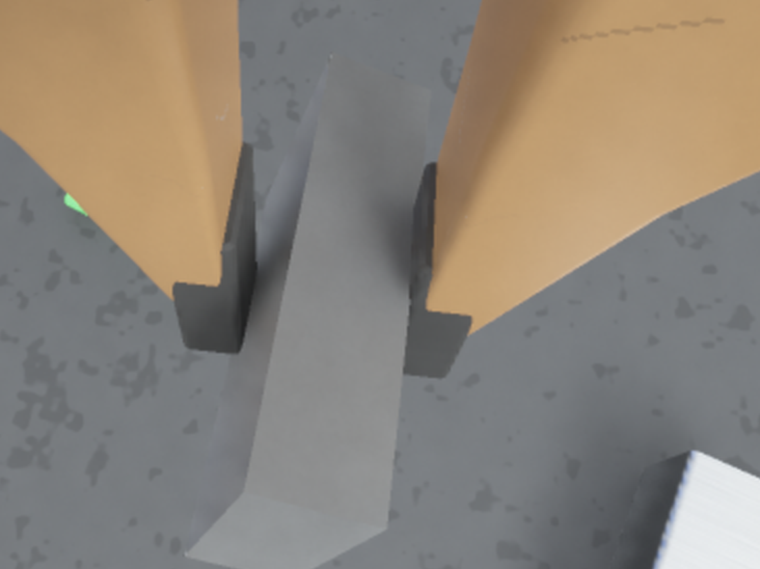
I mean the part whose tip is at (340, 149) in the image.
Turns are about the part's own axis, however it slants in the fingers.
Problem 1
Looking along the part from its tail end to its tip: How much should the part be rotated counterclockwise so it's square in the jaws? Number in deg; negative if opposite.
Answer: 16
